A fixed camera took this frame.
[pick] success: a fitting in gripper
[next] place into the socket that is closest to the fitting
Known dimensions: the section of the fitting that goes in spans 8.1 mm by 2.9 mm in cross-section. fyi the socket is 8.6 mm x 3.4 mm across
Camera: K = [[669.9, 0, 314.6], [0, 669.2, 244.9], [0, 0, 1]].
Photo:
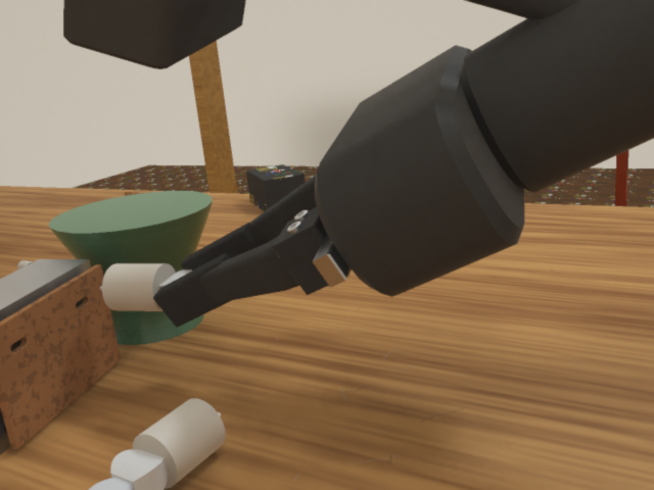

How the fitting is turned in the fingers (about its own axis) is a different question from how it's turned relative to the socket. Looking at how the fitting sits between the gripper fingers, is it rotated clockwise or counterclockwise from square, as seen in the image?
Clockwise

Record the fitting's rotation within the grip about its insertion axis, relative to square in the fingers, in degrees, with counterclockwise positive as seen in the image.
-8°

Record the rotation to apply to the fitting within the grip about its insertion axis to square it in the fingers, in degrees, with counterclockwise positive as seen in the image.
+8°

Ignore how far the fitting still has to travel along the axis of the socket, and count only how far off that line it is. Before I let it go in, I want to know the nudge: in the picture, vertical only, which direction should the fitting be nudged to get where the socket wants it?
Down

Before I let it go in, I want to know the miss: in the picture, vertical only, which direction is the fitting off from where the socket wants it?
Up

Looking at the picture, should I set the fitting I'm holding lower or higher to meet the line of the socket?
lower

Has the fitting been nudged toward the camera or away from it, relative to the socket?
Away from it
